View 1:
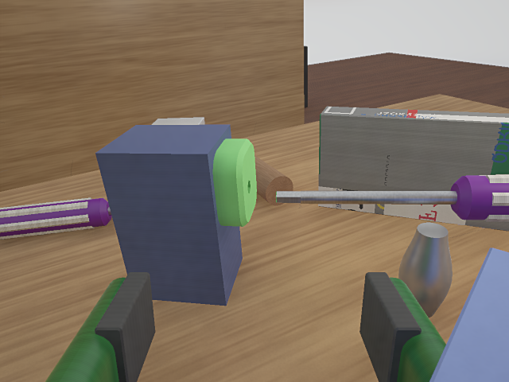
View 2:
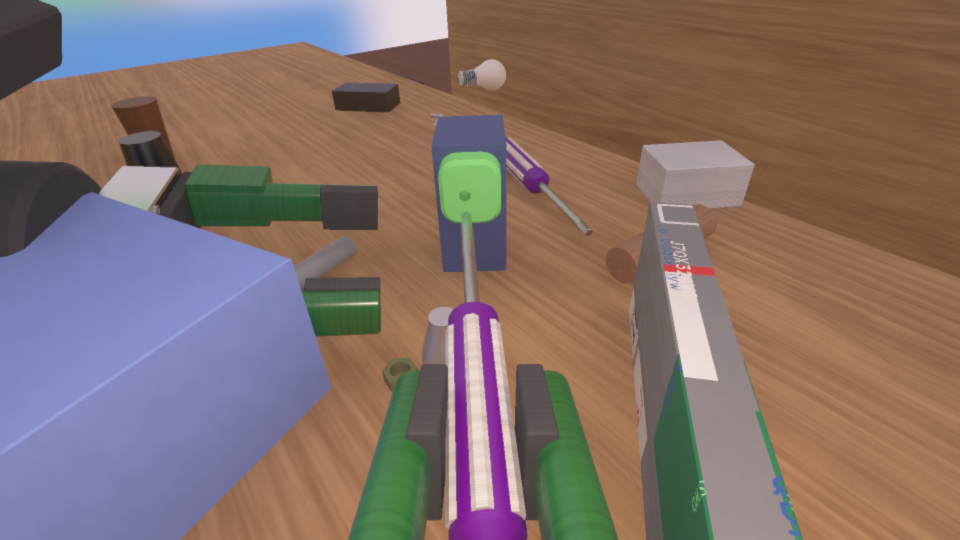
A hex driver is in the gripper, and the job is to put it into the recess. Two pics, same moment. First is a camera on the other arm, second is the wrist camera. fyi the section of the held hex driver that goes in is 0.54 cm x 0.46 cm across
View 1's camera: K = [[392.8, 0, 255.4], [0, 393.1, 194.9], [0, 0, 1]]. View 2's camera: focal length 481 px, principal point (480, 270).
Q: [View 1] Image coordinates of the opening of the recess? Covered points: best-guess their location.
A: (249, 186)

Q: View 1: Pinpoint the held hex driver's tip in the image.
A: (276, 197)

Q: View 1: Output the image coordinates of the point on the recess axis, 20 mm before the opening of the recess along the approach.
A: (298, 188)

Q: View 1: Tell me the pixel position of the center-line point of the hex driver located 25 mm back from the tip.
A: (338, 197)

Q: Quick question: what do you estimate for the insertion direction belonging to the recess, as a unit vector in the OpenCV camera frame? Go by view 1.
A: [-0.98, -0.03, 0.18]

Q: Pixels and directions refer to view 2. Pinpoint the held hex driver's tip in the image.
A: (466, 216)

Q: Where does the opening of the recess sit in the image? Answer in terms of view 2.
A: (464, 195)

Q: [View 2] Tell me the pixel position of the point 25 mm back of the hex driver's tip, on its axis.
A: (468, 245)

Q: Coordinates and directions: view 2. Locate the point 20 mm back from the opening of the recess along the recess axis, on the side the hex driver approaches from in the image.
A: (463, 216)

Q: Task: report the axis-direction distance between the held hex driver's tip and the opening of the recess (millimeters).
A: 10.9

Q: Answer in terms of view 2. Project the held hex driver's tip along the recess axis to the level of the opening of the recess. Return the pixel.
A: (466, 205)

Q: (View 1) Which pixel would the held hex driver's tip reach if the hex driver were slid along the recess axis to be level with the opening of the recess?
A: (250, 196)

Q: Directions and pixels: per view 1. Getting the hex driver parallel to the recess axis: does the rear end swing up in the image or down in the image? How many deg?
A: 1.5° down

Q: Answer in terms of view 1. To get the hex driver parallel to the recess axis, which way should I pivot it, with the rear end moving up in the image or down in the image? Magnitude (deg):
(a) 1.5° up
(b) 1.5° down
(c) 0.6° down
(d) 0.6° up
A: b

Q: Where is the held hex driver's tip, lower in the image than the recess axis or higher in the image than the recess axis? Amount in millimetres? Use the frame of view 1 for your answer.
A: 3.9 mm lower

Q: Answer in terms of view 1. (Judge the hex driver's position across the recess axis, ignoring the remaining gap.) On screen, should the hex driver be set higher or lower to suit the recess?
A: higher

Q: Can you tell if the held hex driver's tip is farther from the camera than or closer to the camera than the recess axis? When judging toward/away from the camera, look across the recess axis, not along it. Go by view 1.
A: farther

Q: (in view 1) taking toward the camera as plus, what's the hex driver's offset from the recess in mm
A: -2.8 mm

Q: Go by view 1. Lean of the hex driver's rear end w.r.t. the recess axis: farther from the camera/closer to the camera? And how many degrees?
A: 2.9° farther

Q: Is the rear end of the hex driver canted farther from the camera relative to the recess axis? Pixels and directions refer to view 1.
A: yes

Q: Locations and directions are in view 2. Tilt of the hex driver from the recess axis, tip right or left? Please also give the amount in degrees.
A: 3.2° left

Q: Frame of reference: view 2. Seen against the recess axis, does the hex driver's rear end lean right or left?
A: right
